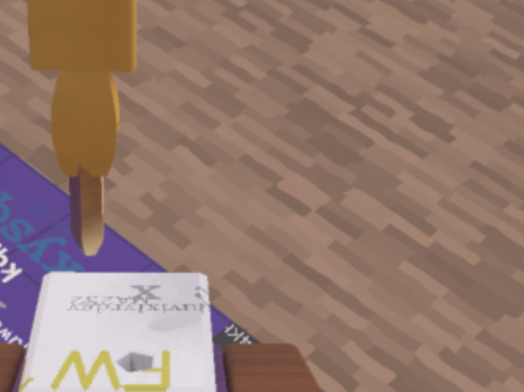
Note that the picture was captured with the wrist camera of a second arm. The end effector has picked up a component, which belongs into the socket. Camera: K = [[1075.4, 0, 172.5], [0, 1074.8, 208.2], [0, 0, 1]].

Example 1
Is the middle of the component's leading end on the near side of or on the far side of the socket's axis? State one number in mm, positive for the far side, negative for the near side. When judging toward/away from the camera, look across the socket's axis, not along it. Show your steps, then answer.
Tip at x=89, y=252, socket at x=135, y=361
Gap along the axis ≈ 11.6 mm
Pushed straight in, it lands at x=92, y=346
Its miss has a component of 15.5 px to the far side
Scale that way ≈ 4.92 px/mm
Offset = 15.5 / 4.92 = 3.2 mm
=> 3.2
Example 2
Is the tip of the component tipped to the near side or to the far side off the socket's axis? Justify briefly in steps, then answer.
If it were straight, the component would be seen about 63° from end-on
It's seen about 59° from end-on
Its tail end leans 63 - 59 = 4° to the near side, so its tip points to the far side
=> Far side
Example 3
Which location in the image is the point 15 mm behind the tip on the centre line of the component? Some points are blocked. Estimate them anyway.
x=85, y=121
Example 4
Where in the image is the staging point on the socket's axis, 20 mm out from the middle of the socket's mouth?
x=134, y=189
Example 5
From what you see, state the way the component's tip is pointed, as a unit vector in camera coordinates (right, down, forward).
[-0.01, 0.88, 0.48]
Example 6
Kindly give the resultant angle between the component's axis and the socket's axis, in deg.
4
